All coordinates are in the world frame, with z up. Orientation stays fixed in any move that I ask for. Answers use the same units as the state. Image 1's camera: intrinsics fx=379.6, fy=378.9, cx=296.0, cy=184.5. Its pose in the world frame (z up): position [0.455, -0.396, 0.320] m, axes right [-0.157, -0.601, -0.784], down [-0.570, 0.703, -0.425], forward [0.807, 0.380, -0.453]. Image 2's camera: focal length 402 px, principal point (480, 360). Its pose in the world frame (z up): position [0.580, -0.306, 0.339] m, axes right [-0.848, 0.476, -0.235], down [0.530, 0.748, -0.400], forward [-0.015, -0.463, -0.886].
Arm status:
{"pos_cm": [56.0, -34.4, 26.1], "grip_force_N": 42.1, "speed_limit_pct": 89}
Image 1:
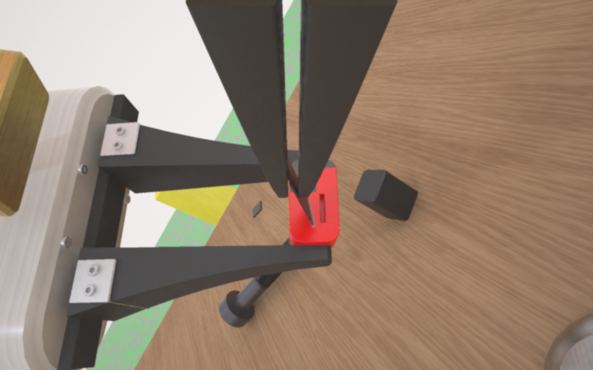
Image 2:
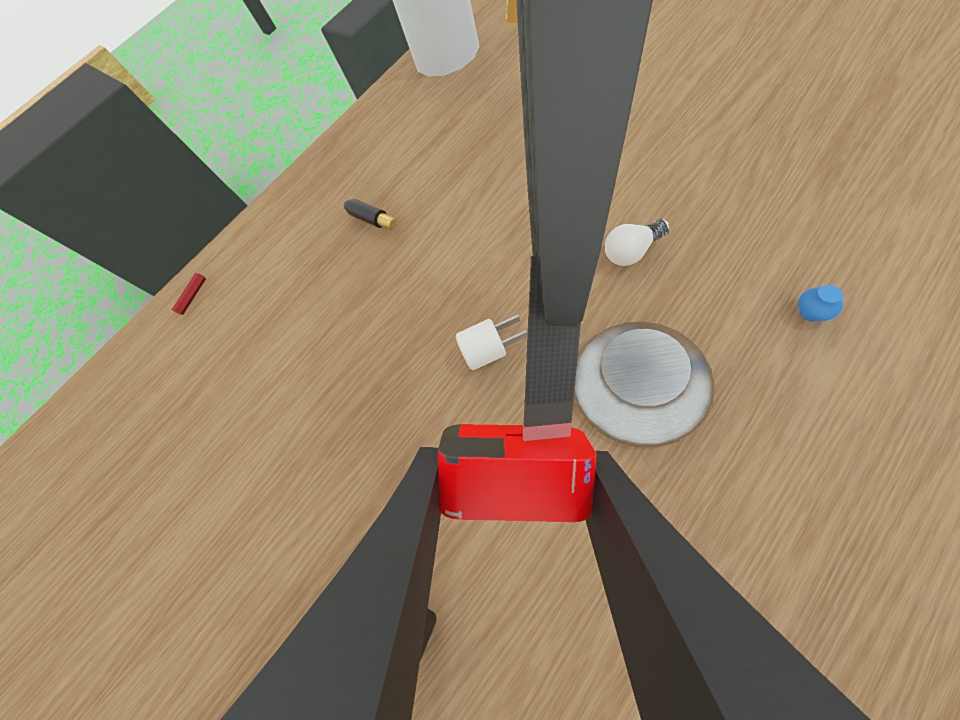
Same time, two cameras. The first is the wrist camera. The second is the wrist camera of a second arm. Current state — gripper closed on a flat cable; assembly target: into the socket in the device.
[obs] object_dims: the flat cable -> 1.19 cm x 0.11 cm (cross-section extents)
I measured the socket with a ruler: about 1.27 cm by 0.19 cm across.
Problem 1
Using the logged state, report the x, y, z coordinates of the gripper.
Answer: [56.0, -34.4, 26.1]
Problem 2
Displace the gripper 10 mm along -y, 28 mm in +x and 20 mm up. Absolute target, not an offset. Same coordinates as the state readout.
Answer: [58.8, -35.4, 28.1]
